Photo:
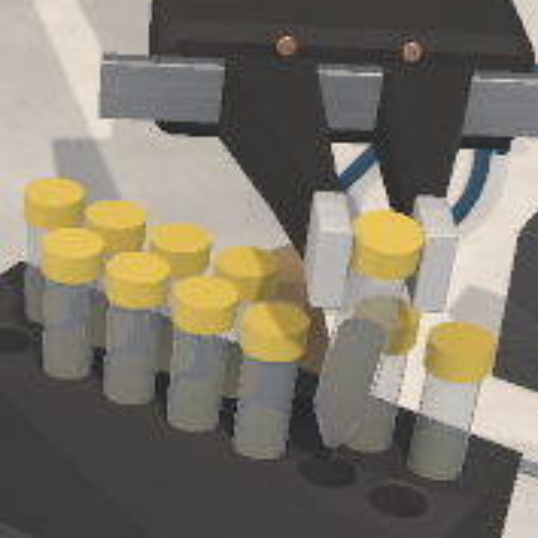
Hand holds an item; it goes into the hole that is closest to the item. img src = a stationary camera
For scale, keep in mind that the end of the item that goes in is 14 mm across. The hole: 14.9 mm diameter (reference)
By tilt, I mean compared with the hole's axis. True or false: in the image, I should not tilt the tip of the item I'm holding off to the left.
True
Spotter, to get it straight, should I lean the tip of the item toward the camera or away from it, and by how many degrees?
Toward the camera, 8°
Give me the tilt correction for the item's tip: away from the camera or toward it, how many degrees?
Toward the camera, 8°
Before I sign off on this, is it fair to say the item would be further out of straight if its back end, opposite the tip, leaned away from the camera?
No
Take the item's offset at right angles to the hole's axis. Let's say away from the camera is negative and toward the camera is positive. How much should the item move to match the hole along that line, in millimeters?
+3.7 mm
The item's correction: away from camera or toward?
Toward the camera.
